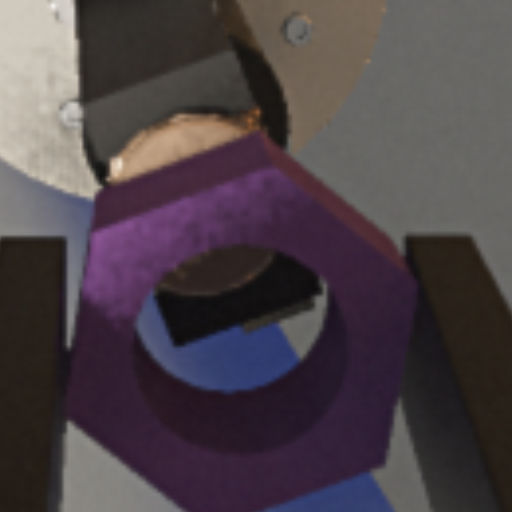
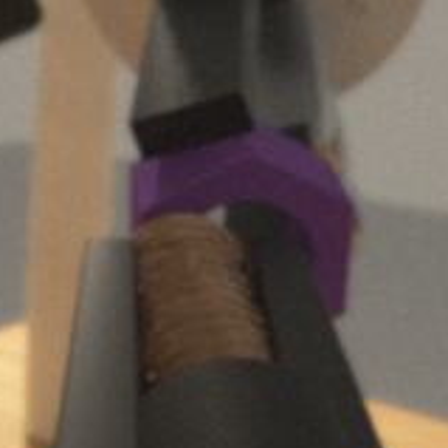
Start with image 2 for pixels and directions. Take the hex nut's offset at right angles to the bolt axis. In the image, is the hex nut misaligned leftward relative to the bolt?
No
